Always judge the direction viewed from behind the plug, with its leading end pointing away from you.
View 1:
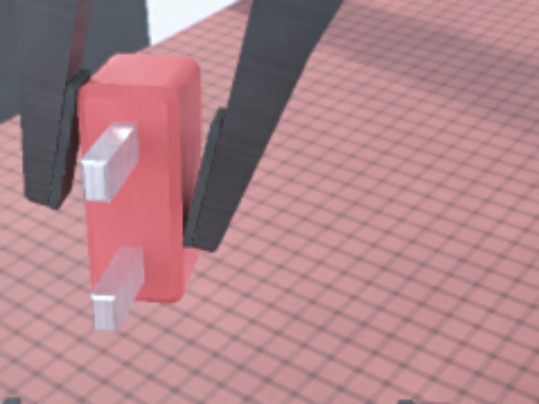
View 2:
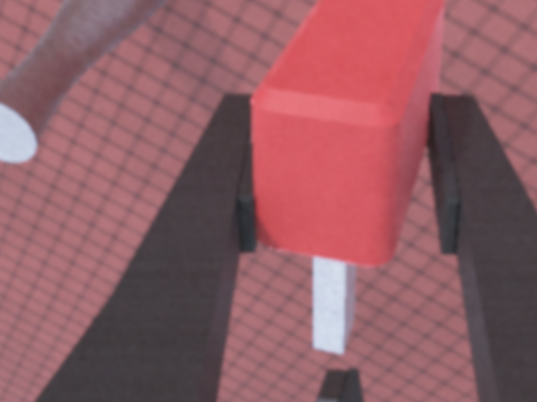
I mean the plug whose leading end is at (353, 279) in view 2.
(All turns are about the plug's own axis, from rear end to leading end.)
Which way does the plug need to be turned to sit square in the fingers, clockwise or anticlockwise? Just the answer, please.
anticlockwise

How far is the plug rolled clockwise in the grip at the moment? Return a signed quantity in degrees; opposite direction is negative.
+14
